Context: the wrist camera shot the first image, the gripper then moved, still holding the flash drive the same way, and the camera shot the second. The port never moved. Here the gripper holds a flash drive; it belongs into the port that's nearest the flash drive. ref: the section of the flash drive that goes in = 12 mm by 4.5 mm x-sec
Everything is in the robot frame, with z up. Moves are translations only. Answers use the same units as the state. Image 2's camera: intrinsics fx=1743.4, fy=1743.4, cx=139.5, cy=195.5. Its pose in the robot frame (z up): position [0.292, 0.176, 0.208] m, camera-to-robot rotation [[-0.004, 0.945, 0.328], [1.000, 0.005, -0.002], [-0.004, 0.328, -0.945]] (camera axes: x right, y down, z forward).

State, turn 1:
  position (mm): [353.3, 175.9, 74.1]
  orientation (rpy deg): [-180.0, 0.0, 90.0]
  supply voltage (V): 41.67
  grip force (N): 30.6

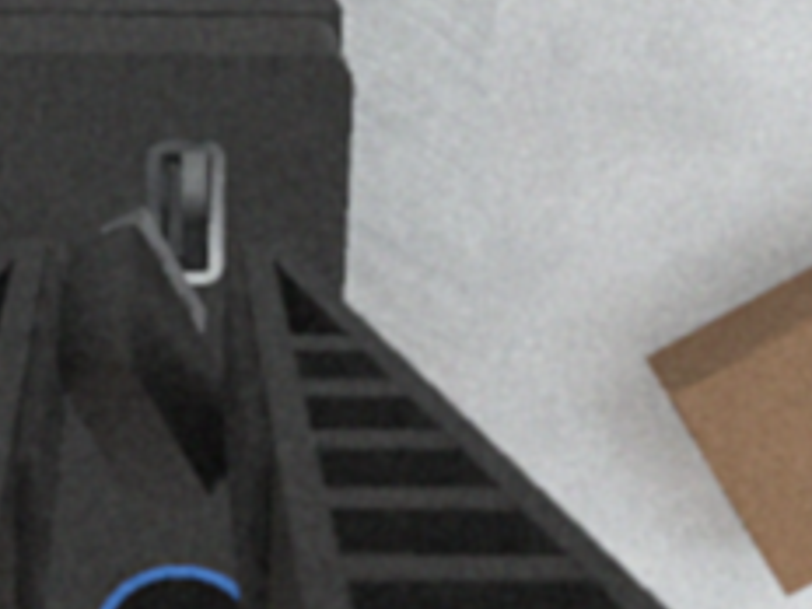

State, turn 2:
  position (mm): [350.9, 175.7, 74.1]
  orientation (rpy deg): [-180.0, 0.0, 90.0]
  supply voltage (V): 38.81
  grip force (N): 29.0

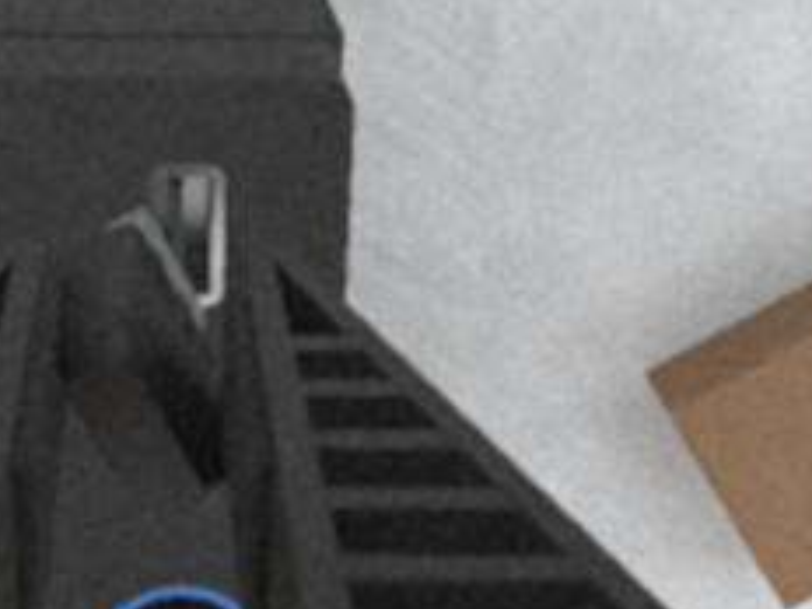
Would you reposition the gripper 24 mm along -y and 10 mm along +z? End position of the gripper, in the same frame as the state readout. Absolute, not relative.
[350.9, 151.7, 84.1]
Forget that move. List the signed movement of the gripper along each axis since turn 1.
[-2.4, -0.2, 0.0]
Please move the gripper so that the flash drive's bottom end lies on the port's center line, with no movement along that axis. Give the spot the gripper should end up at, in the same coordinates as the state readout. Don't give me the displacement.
[351.0, 178.9, 74.1]
